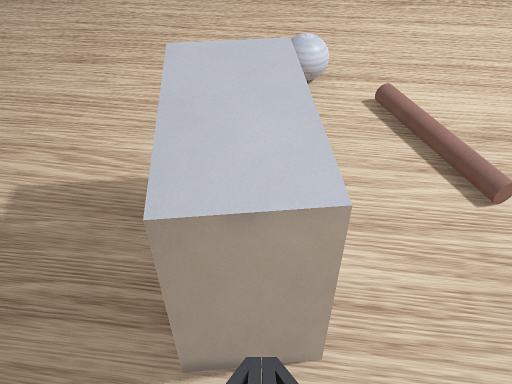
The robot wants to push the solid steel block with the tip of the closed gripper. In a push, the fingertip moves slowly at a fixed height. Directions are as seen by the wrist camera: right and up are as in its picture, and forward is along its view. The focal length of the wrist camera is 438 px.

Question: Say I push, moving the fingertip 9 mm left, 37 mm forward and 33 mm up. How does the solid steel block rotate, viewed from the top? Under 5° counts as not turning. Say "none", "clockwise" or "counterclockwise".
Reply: none

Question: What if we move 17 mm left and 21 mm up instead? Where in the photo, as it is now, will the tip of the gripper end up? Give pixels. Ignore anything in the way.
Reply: (203, 309)

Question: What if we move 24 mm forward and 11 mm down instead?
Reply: (260, 382)

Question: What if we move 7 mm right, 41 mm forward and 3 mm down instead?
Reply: (278, 343)

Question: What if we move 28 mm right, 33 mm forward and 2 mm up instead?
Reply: (335, 336)

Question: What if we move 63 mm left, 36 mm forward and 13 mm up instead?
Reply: (91, 305)
